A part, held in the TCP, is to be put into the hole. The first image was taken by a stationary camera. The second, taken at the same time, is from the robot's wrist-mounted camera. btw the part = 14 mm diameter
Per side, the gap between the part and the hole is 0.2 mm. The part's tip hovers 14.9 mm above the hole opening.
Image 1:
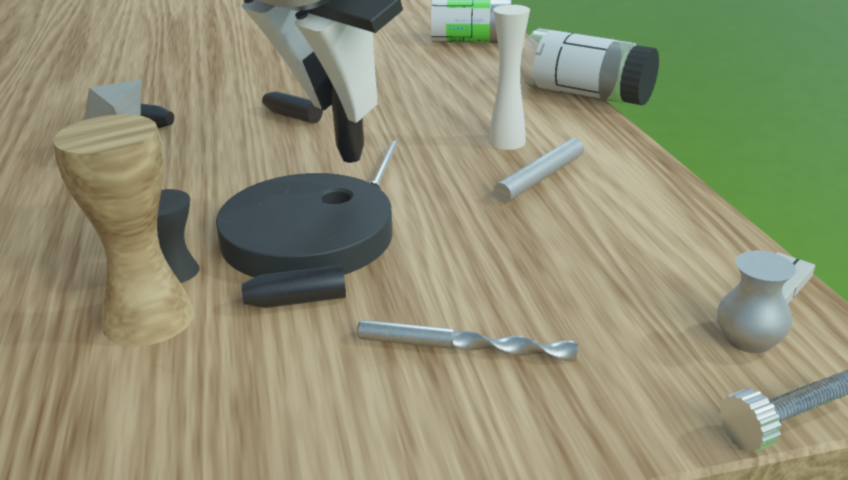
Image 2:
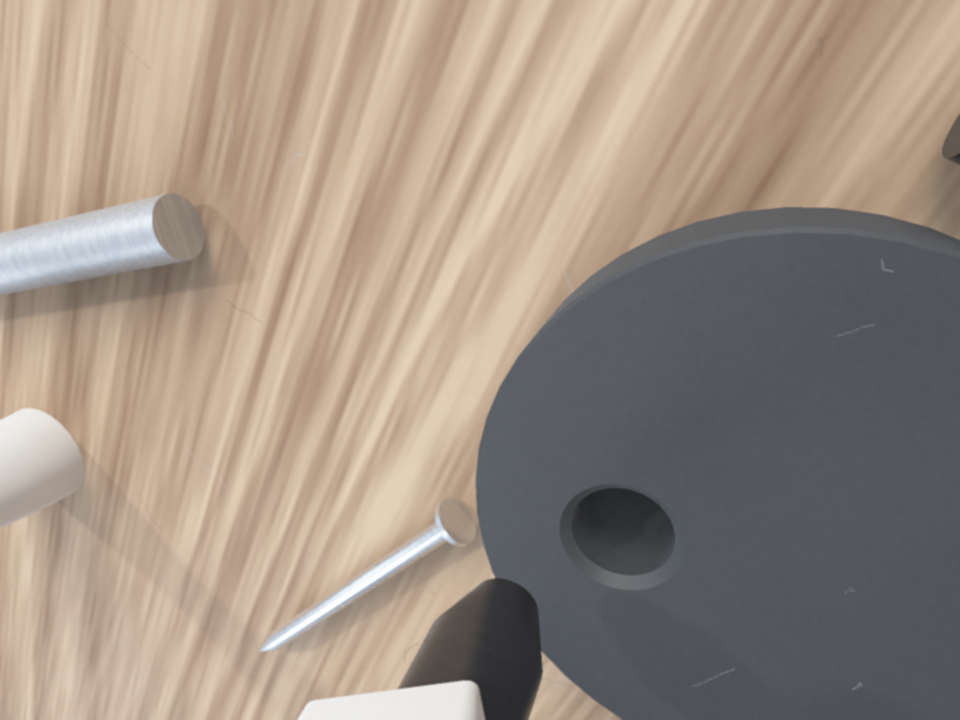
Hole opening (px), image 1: [335, 195]
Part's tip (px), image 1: [351, 159]
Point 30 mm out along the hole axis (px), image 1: [331, 138]
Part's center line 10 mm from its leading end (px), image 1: [349, 140]
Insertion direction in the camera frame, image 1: [0.02, 0.86, 0.51]
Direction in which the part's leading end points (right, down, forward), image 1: [0.04, 0.87, 0.49]
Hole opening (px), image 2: [620, 538]
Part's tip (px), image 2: [505, 605]
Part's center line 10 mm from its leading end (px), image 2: [479, 666]
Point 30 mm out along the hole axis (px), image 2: [574, 712]
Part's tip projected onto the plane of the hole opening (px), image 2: [536, 537]
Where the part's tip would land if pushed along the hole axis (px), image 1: [353, 186]

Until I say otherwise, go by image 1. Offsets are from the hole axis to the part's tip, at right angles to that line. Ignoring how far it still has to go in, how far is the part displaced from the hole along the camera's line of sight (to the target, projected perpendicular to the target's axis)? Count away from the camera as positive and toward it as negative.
+8.3 mm

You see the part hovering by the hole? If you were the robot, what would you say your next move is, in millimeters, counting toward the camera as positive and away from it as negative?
+8.3 mm

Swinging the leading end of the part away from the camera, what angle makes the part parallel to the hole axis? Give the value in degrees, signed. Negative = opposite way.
1
